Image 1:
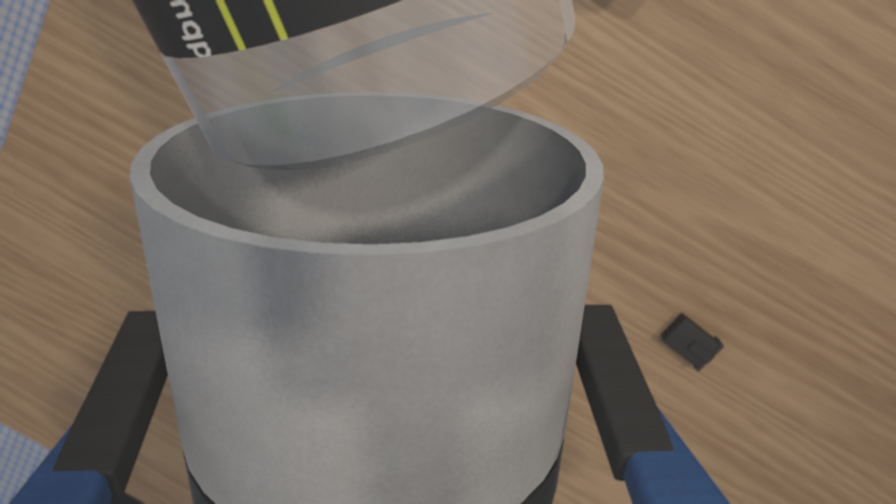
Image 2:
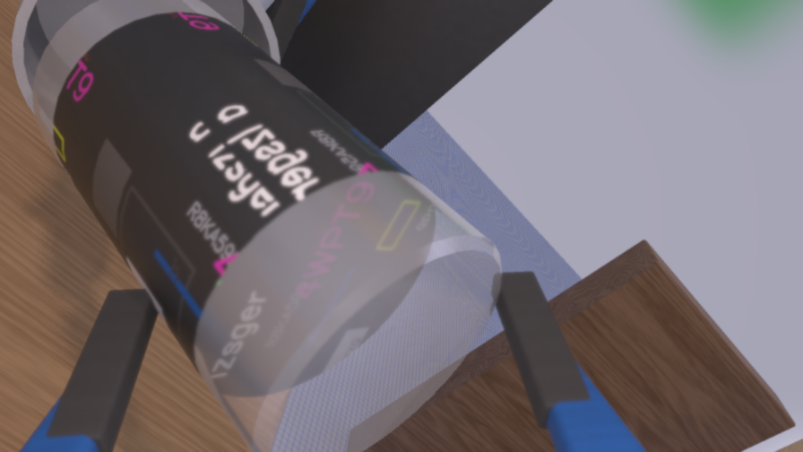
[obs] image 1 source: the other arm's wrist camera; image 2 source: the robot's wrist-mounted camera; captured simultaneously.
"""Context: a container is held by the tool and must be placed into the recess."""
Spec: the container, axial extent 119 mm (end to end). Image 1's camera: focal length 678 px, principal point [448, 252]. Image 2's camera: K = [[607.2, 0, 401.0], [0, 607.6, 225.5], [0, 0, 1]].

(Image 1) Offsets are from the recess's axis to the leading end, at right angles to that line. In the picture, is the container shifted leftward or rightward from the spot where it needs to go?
It's shifted rightward.

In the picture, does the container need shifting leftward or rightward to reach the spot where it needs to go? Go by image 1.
It needs shifting leftward.

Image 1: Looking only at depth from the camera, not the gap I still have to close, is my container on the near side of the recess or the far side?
It's on the far side.

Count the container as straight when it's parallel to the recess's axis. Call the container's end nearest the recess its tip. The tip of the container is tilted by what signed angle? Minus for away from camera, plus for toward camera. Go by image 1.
-4°

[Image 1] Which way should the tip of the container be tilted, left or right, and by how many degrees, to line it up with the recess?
Left, 19 degrees
